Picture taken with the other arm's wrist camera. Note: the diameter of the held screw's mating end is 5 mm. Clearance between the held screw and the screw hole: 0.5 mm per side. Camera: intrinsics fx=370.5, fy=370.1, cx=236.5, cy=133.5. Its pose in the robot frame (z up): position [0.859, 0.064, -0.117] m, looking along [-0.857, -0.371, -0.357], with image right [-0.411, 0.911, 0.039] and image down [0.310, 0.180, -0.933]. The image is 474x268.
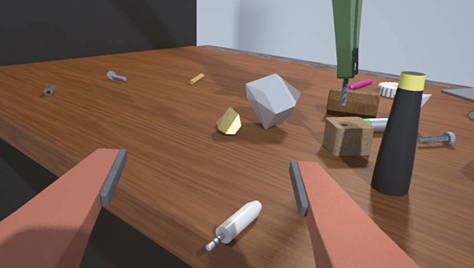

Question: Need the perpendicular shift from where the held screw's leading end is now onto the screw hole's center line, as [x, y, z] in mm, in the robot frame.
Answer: [-1.5, 4.1, 0.0]
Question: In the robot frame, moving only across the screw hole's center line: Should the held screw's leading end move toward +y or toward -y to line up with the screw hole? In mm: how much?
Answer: +y, 4 mm
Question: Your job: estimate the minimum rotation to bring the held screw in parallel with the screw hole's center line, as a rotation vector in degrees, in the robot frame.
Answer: [0, 0, 0]
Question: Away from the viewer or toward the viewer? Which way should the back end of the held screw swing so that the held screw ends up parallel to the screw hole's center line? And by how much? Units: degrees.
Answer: Can't tell exactly from this view: probably between 4 degrees toward and 26 degrees away. I'd look again from closer, or from another side.
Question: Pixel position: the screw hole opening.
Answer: (344, 124)
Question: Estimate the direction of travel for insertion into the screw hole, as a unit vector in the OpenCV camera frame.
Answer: [-0.04, 0.93, 0.36]
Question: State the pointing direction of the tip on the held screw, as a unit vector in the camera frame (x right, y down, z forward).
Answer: [-0.04, 0.93, 0.36]
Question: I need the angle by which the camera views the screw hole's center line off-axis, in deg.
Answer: 72 degrees
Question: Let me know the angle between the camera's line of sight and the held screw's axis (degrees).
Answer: 75 degrees
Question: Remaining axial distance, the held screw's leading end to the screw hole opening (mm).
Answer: 18 mm
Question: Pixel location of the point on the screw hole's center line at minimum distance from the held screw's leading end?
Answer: (347, 104)
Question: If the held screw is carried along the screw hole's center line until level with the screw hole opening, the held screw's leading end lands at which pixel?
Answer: (339, 124)
